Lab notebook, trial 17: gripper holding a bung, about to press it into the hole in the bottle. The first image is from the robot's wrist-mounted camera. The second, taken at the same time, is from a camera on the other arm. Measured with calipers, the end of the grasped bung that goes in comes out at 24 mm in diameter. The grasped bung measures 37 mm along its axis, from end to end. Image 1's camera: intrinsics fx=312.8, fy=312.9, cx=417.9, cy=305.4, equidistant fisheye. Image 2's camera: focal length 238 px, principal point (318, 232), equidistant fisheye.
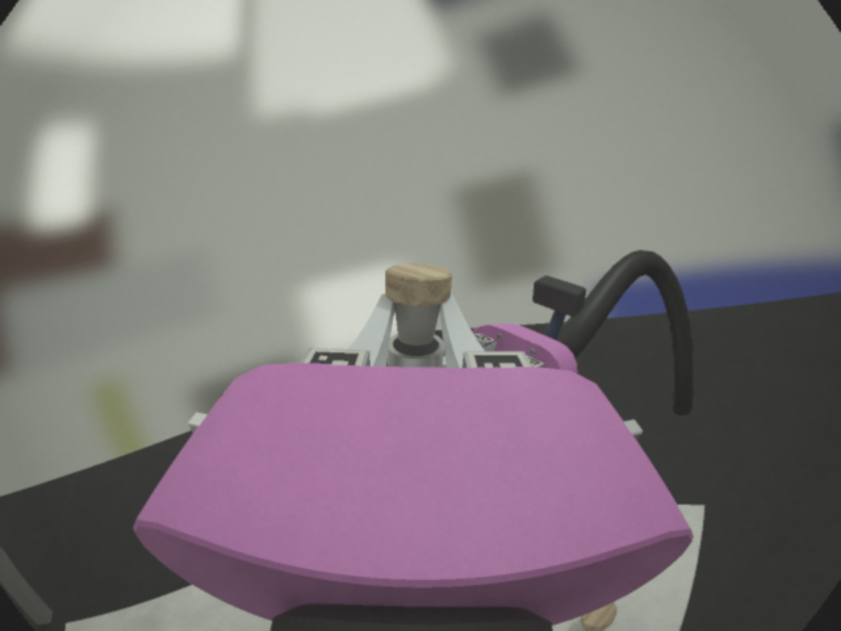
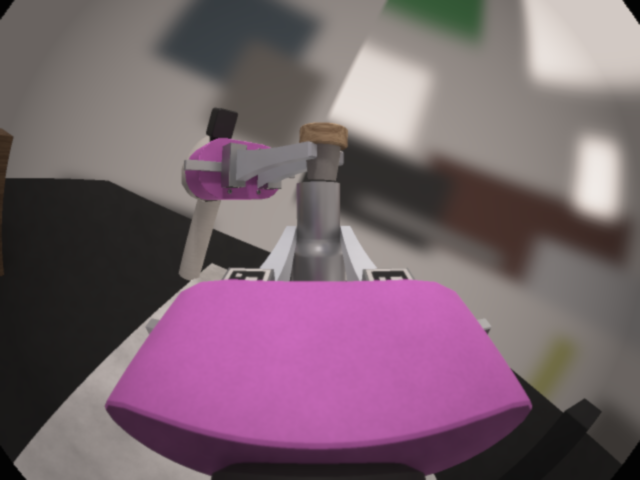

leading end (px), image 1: (415, 337)
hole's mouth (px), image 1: (415, 343)
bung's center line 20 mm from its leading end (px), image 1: (417, 302)
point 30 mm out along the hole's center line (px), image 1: (417, 290)
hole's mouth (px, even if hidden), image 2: (318, 183)
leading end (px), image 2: (321, 180)
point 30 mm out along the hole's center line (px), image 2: (318, 142)
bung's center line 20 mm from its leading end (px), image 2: (322, 151)
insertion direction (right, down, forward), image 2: [0.00, 0.99, 0.12]
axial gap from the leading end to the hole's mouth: 2.2 mm
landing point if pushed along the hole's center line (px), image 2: (321, 183)
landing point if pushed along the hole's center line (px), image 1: (415, 341)
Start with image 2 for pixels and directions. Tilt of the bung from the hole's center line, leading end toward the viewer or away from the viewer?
away
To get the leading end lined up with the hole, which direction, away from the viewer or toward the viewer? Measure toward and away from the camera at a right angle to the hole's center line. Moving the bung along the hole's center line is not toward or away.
away
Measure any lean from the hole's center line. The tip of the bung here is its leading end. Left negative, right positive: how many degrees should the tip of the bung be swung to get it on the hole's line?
2.2°
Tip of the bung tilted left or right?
Left
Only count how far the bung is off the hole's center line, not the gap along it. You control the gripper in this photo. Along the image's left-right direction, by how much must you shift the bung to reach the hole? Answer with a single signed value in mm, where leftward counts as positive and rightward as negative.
+2.4 mm
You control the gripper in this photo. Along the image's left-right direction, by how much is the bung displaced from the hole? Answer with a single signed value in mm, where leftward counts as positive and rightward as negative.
-2.4 mm
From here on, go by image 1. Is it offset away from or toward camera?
Away
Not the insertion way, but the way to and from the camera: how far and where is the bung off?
3.1 mm too far from the camera
